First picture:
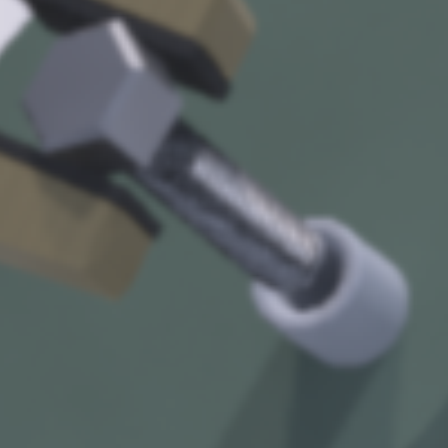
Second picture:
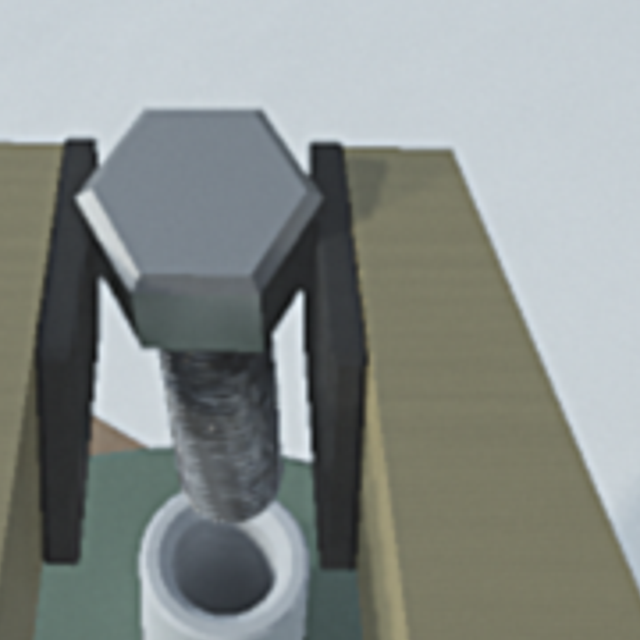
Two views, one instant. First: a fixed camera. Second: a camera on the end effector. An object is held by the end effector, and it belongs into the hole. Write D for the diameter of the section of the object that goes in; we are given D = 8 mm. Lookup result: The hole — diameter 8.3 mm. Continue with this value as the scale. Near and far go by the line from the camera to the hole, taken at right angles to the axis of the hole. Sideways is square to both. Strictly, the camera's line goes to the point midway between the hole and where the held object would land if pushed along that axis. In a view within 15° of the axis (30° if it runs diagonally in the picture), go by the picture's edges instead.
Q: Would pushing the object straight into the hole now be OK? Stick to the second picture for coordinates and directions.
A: No. Swing the object's tail end 3° right and 7° away from the camera, pivoting on its tip. Move the object 2.6 mm towards the camera. Then slide it straight in.
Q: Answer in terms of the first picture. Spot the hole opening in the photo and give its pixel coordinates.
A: [304, 274]
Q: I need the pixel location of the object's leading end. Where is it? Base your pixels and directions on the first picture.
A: [291, 261]
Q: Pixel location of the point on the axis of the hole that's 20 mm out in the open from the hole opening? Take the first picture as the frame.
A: [219, 210]
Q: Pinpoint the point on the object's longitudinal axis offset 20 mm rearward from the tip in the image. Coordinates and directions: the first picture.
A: [190, 177]
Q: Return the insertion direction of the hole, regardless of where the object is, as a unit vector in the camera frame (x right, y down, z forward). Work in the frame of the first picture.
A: [0.55, 0.25, 0.79]
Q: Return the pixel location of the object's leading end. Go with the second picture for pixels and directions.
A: [231, 474]
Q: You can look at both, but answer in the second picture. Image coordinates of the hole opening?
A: [225, 558]
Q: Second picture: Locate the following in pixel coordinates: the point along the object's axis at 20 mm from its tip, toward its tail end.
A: [216, 351]
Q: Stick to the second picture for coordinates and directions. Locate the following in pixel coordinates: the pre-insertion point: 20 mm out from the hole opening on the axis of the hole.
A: [229, 415]
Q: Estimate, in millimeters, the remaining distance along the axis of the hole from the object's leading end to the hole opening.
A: 7.7 mm
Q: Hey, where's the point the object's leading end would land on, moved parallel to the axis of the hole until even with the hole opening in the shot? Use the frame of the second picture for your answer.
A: [229, 525]
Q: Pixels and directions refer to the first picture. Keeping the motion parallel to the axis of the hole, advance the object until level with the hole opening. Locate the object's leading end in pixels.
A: [322, 284]
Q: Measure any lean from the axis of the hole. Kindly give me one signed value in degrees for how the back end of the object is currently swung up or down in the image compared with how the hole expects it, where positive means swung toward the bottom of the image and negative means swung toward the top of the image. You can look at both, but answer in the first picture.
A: -2°
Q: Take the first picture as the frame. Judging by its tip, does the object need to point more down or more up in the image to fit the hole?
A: up
